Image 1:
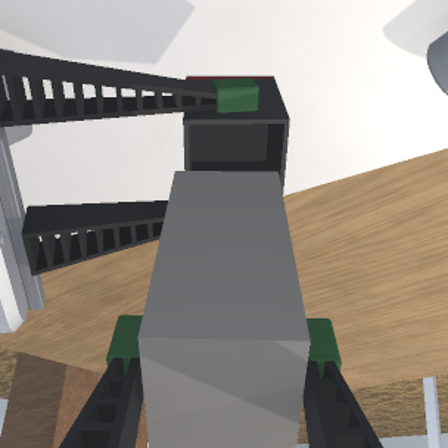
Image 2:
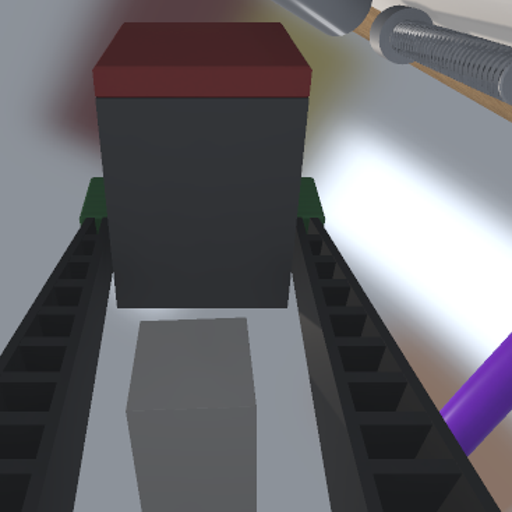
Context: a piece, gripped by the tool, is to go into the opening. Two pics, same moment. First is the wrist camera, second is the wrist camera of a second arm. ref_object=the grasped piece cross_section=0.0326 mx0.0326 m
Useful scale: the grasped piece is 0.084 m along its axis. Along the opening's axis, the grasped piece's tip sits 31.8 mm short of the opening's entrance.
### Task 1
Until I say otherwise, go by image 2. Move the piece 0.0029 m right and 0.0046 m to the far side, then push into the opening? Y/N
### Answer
No. Swing the piece's rear end 3° left and 3° to the far side, pivoting on its tip. Then make that move, and guide it straight in.
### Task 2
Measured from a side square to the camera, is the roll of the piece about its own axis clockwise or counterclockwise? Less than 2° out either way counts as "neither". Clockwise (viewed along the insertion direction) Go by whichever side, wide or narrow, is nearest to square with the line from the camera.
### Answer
Counterclockwise
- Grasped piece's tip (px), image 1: [225, 218]
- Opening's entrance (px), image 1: [235, 169]
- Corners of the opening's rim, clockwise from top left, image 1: [187, 124], [284, 123], [277, 210], [190, 211]
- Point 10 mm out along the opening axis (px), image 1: [236, 181]
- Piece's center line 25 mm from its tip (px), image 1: [225, 256]
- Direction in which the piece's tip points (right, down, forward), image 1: [0.03, -0.58, 0.81]
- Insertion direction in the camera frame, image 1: [-0.02, -0.62, 0.79]
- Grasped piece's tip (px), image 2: [192, 359]
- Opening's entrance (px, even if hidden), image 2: [202, 256]
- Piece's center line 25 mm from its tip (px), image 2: [196, 421]
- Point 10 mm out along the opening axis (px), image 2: [202, 287]
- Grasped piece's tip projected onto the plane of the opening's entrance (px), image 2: [190, 268]
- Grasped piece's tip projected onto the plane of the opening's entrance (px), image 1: [222, 176]
